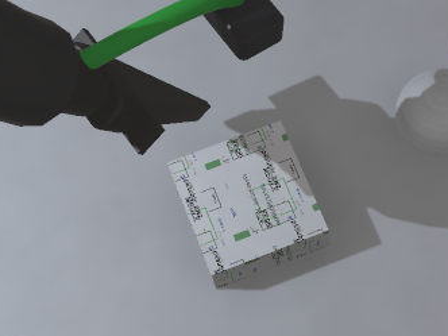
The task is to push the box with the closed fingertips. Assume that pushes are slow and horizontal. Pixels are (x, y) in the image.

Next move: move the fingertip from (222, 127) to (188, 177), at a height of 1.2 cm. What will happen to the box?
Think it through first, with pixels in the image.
In the image, it goes mostly down.
The center of mass is at (248, 204).
The push's line passes left of the center of mass.
Pushing down, left of the center of mass, turns it counterclockwise.
Answer: It slides, and turns counterclockwise by about 20° (seen from above).
